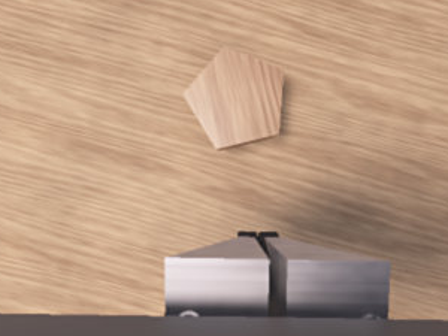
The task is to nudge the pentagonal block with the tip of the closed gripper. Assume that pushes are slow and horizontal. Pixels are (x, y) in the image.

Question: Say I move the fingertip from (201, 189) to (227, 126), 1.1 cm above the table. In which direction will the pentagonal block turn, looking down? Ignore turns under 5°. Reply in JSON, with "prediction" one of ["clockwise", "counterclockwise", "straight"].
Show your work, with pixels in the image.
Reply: In the image, it goes mostly up.
The center of mass is at (237, 102).
The push's line passes through the center of mass.
Pushing up, through the center of mass, slides it with almost no turn.
Answer: {"prediction": "straight"}
